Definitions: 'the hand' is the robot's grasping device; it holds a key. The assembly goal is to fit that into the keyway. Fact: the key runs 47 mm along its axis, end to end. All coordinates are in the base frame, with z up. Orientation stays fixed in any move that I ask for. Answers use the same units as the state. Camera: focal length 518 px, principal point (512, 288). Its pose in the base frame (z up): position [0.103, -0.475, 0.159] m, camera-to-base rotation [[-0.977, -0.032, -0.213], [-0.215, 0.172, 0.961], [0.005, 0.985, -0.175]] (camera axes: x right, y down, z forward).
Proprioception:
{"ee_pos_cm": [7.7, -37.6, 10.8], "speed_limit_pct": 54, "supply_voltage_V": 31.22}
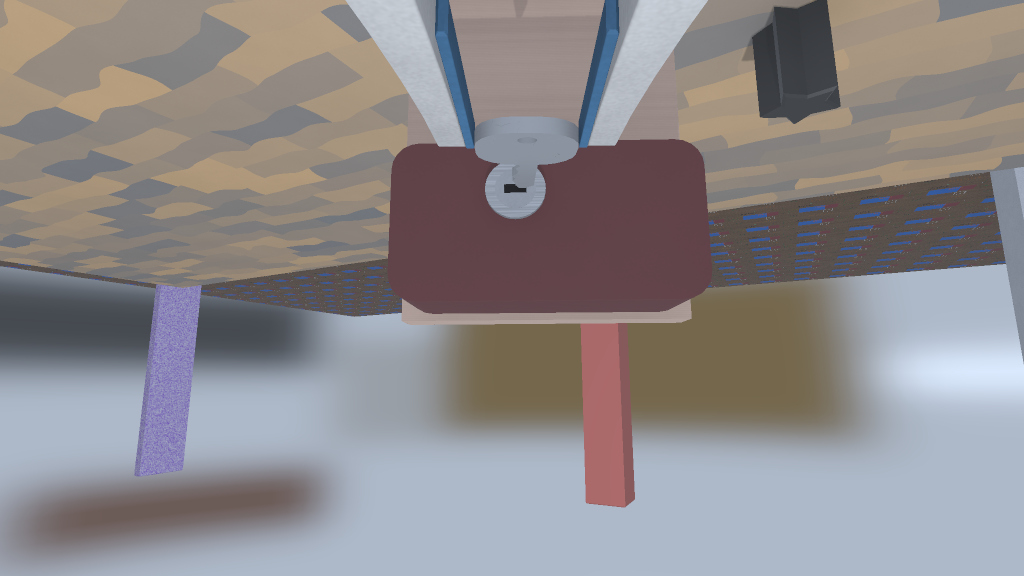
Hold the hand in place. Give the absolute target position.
[7.7, -37.6, 10.8]
